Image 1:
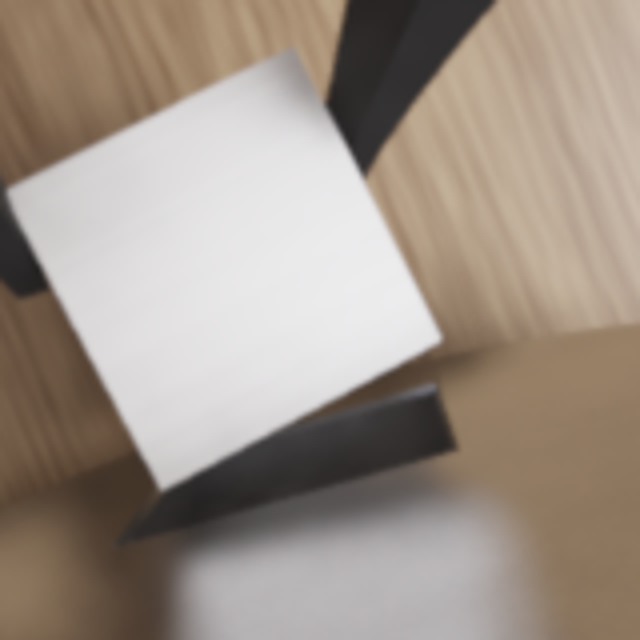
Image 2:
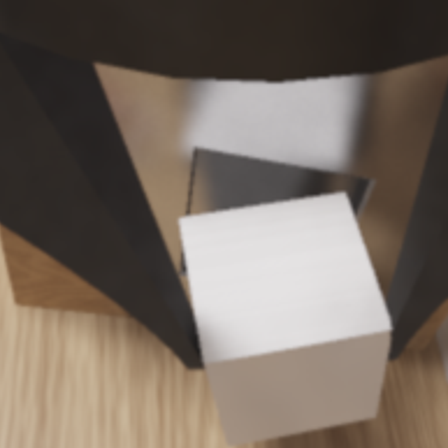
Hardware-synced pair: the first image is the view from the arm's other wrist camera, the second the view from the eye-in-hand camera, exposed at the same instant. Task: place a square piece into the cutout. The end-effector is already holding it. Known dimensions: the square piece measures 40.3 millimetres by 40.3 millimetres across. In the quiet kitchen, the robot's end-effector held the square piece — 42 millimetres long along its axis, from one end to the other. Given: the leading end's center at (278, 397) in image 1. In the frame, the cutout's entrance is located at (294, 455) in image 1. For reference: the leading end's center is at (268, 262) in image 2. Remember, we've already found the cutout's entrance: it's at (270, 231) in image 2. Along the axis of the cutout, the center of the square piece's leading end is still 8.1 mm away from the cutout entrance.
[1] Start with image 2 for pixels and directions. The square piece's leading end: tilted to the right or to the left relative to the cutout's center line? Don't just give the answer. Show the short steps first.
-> Leading end at (268, 262)
30 mm back along its center line: (291, 354)
If it were straight, that would be at (271, 355)
The difference has a component of 19.9 px to the right
At about 4.08 px/mm, that's 19.9 / 4.08 = 4.9 mm
Its rear end leans asin(4.9 / 30) = 9° that way, so its leading end points to the left
Final answer: left
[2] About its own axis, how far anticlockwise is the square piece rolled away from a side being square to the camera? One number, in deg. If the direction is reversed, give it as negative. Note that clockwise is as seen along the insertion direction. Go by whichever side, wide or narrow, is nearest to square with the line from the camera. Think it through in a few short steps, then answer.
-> Across its leading end, its midline runs from (193, 275) to (341, 250)
Square to the camera, that would run from (195, 280) to (341, 245)
So it's rolled about 6° clockwise
Final answer: -6
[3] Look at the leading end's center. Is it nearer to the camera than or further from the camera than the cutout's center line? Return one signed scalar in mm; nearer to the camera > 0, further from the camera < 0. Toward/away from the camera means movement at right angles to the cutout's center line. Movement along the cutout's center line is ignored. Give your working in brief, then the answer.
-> Image 2: leading end at (268, 262), cutout at (270, 231)
Image 1: leading end at (278, 397), cutout at (294, 455)
Let g be the gap along the axis, d the offset away from image 2's camera, and s the offset to the right in image 2
s ≈ -0.7 mm
In image 2 it looks 8.2 mm out along the axis: 0.7 g + 0.71 d = 8.2
In image 1 it looks 8.7 mm out along the axis: 0.98 g + 0.21 d - 0.02 s = 8.7
Solving: g = 8.1 mm, d = 3.6 mm
Final answer: -3.6
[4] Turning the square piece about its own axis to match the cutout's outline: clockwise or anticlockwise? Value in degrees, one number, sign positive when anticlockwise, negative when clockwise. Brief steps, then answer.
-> Across its leading end, its midline runs from (193, 275) to (341, 250)
Matched to the cutout, that would run from (192, 261) to (338, 264)
So it's rolled about 15° anticlockwise
Final answer: -15
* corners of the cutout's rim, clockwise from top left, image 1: (180, 458), (431, 385), (451, 450), (120, 543)
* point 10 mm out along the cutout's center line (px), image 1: (272, 389)
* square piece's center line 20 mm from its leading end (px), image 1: (215, 274)
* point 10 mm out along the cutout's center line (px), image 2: (271, 259)
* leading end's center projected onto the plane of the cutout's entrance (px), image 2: (268, 240)
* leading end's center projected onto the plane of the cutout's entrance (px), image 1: (295, 449)
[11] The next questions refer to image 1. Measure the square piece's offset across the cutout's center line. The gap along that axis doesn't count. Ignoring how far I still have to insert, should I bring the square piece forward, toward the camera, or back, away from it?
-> I should bring it forward.
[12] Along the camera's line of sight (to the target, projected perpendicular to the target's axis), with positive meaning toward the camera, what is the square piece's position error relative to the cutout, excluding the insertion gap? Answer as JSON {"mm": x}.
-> {"mm": -3.5}
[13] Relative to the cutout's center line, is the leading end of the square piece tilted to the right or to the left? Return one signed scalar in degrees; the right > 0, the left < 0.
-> 9
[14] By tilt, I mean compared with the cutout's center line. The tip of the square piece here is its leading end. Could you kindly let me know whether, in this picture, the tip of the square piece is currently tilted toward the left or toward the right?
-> The tip is tilted toward the right.
